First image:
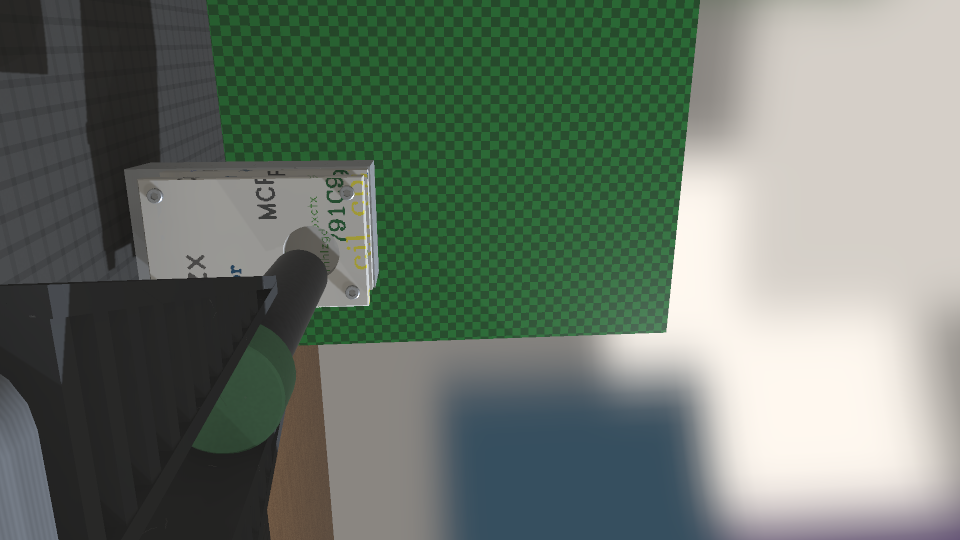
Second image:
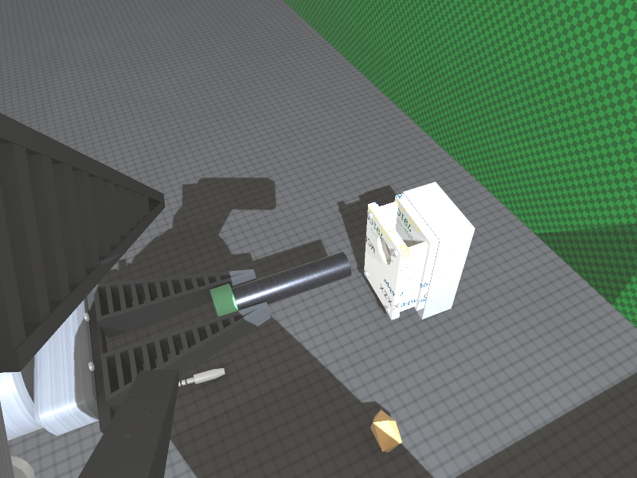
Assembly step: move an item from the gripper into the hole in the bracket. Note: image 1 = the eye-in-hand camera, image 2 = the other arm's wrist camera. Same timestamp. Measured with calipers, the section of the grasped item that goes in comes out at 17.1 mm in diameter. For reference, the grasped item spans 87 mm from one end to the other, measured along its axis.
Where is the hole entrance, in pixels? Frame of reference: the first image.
(311, 253)
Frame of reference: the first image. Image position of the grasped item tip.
(299, 276)
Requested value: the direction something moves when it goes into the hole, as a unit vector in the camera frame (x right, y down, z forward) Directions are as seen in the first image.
[-0.09, -0.25, 0.96]
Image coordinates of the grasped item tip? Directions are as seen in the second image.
(346, 264)
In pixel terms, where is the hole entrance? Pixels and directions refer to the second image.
(384, 250)
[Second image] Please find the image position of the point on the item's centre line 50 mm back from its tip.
(272, 288)
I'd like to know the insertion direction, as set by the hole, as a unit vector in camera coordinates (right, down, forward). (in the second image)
[0.93, -0.30, 0.23]
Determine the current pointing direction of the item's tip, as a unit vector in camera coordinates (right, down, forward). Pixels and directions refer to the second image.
[0.93, -0.30, 0.23]
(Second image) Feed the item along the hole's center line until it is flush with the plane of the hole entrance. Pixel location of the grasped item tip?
(384, 251)
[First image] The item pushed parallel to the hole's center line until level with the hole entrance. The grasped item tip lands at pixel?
(313, 255)
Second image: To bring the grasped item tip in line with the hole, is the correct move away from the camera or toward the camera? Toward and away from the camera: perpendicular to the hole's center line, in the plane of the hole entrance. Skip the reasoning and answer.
Away
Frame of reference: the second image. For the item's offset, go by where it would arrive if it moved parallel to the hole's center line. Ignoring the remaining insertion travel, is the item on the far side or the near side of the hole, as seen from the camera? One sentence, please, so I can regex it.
It is on the near side.
